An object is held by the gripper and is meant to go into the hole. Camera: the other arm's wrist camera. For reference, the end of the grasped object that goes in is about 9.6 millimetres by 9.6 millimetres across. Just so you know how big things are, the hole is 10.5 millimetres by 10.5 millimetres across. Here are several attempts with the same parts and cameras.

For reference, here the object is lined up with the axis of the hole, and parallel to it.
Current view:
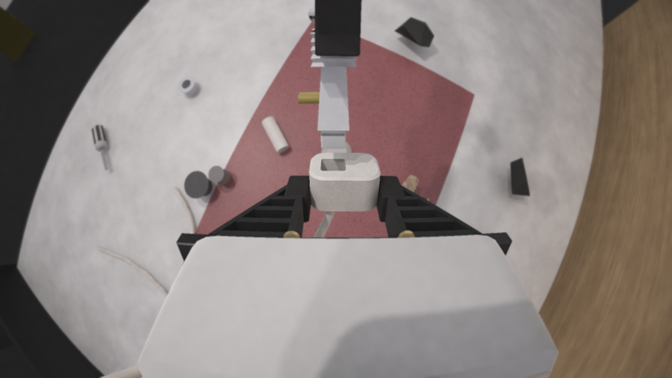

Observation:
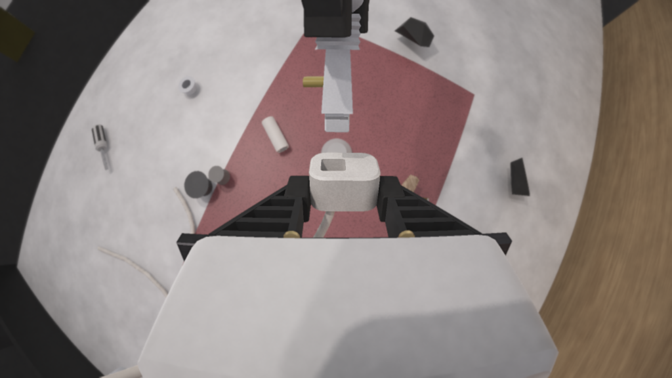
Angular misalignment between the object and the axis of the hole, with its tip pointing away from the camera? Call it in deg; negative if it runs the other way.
0
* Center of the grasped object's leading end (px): [337, 127]

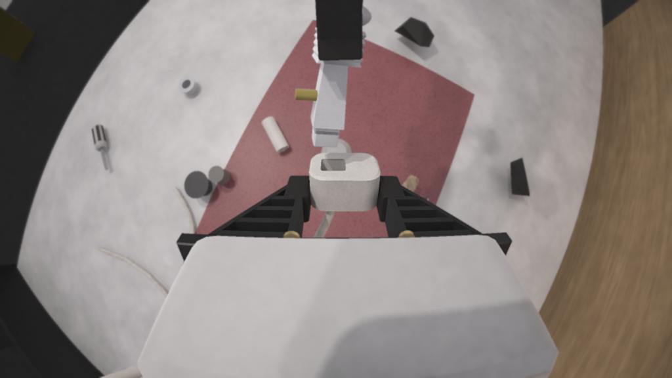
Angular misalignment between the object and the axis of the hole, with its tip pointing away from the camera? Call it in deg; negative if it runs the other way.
-1
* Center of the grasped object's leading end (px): [324, 142]

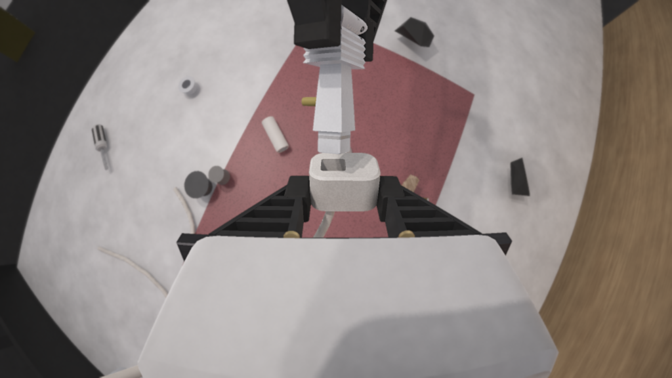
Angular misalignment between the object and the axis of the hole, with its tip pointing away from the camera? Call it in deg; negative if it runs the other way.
-18
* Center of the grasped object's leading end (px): [334, 151]

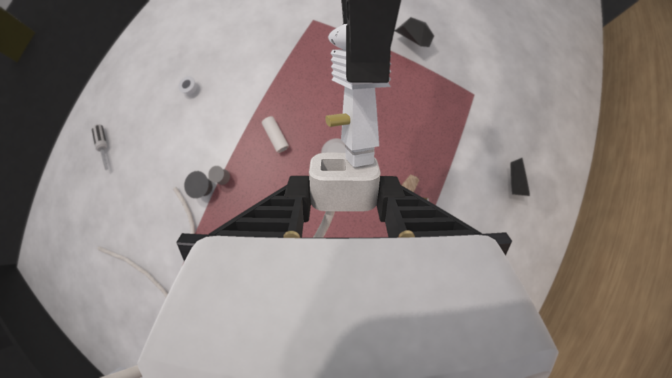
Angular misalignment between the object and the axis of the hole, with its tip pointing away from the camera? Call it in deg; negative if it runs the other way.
-2
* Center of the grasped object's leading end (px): [359, 161]

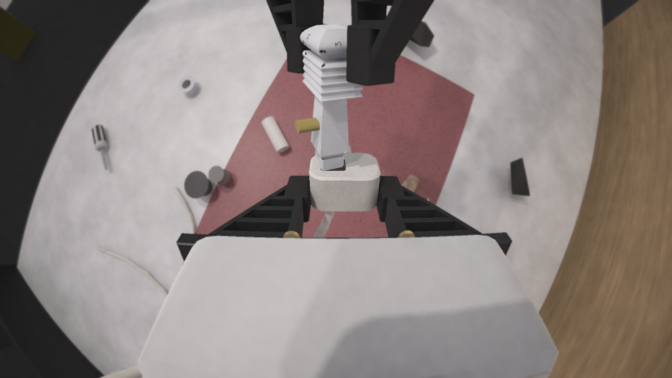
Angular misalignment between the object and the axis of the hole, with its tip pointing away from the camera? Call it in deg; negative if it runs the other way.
6
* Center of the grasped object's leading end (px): [329, 162]
